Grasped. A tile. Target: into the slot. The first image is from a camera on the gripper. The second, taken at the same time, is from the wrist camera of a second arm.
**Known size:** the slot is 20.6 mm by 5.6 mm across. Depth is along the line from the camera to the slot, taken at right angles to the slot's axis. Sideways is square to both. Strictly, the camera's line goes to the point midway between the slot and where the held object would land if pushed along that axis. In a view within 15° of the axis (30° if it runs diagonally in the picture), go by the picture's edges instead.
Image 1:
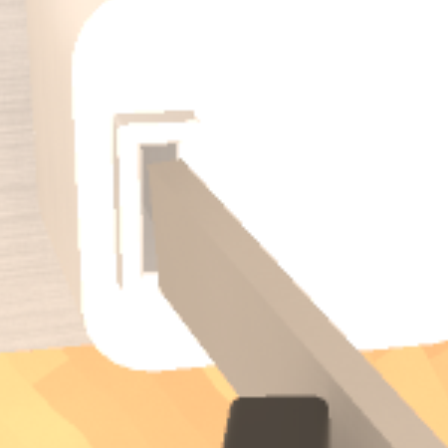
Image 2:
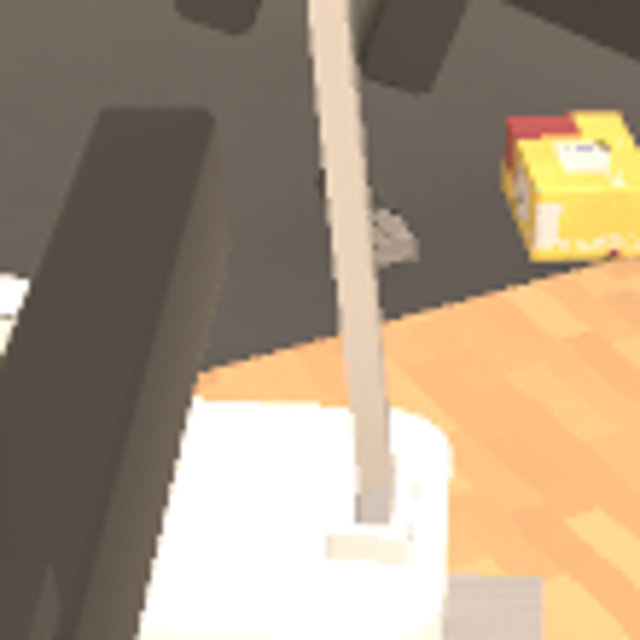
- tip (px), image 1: (169, 225)
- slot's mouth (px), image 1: (161, 211)
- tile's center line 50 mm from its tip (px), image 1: (295, 377)
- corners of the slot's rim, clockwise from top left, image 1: (141, 147), (178, 145), (180, 272), (144, 275)
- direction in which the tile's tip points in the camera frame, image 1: [-0.40, -0.52, 0.76]
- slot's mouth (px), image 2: (374, 484)
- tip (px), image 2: (375, 453)
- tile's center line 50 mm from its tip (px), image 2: (345, 166)
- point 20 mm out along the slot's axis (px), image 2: (376, 377)
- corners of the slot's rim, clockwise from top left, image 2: (361, 446), (395, 448), (388, 523), (352, 521)
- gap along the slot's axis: 0.0059 m
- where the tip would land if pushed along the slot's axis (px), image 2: (374, 484)
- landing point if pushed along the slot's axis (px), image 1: (161, 210)
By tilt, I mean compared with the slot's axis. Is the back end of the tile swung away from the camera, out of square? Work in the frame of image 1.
Yes
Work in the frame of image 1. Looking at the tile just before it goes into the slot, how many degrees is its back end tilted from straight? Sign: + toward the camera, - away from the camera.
-3°
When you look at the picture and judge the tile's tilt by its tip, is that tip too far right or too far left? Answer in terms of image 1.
The tip is too far left.
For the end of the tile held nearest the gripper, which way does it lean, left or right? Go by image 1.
right
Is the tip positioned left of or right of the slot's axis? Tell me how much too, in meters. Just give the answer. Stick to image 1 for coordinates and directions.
right, 0.0001 m
